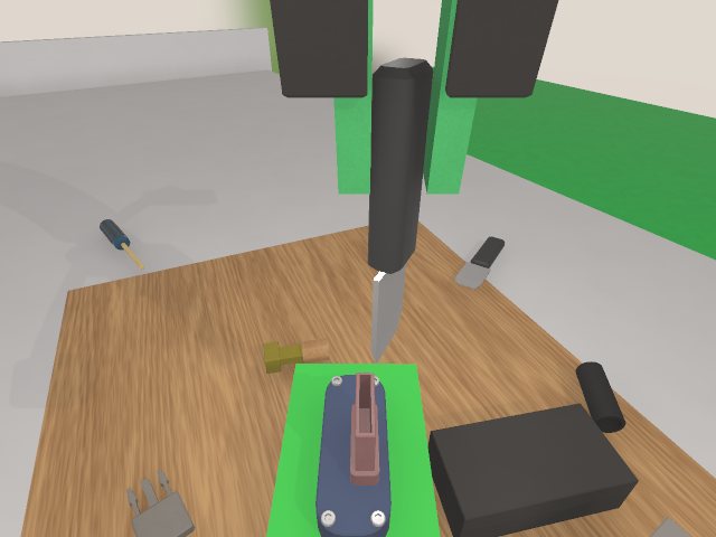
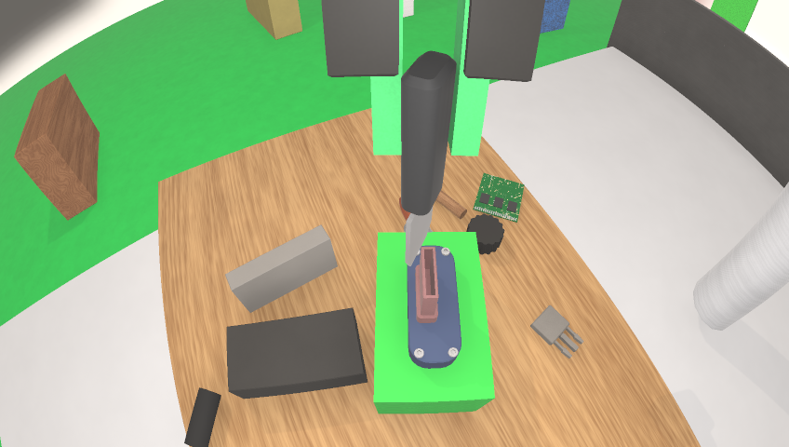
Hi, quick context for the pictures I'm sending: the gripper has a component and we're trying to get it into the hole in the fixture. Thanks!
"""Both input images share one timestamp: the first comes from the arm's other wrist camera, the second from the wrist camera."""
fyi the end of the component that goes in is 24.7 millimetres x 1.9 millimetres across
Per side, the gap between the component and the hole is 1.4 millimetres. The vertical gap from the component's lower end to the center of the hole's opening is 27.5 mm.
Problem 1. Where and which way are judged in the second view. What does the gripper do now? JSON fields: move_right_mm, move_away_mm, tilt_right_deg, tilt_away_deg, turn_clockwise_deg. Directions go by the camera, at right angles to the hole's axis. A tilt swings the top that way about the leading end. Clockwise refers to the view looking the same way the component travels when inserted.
{"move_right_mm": 6.8, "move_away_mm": 5.0, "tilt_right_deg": 0, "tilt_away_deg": 1, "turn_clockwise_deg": -25}
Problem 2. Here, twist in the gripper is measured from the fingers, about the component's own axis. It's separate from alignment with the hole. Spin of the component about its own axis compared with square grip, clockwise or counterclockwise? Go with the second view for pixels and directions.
clockwise
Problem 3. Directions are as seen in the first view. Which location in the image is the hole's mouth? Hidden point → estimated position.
(365, 401)
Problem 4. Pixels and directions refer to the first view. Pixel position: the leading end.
(386, 345)
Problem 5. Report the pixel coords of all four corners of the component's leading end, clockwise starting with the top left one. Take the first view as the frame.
(394, 330), (396, 330), (377, 363), (375, 362)
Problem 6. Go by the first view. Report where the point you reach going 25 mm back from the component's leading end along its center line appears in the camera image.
(389, 292)
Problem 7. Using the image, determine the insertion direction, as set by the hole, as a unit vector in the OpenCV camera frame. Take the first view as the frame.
[-0.01, 0.81, 0.58]
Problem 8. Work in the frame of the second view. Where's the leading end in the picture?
(418, 250)
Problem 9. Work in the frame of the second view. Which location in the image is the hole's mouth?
(429, 271)
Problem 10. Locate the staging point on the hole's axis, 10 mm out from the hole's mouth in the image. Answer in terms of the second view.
(431, 261)
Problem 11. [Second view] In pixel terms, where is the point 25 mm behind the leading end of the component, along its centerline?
(420, 217)
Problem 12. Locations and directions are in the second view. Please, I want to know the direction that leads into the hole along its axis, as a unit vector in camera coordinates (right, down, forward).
[0.01, 0.58, 0.81]
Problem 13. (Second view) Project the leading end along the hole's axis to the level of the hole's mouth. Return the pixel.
(415, 277)
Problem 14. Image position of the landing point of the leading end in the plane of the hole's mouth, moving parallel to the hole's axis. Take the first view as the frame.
(383, 394)
